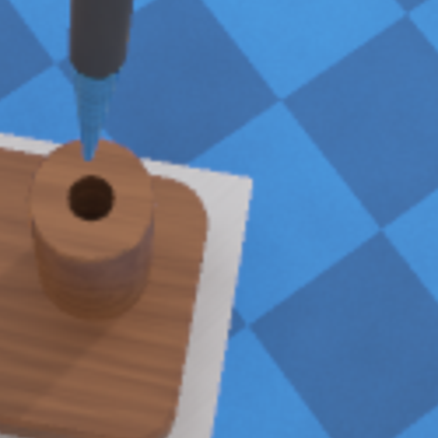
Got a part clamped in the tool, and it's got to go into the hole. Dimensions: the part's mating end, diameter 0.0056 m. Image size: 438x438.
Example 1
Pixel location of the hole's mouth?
(91, 198)

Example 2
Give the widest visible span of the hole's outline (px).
47 px

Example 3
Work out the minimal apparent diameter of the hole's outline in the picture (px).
46 px

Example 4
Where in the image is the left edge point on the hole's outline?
(67, 199)

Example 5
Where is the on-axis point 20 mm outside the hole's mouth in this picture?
(88, 150)

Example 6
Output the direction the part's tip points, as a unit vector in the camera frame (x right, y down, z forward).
[-0.05, 0.45, 0.89]

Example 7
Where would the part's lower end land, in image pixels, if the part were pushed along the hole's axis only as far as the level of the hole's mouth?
(91, 212)

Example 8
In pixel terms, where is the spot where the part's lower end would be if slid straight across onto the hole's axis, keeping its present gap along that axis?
(87, 142)

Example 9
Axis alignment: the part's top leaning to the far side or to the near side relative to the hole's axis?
Far side

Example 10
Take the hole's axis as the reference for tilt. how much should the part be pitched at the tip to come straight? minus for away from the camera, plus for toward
-2°

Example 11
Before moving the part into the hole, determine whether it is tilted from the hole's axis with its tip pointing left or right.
Left

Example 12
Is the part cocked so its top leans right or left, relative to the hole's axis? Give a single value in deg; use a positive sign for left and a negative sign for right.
-3
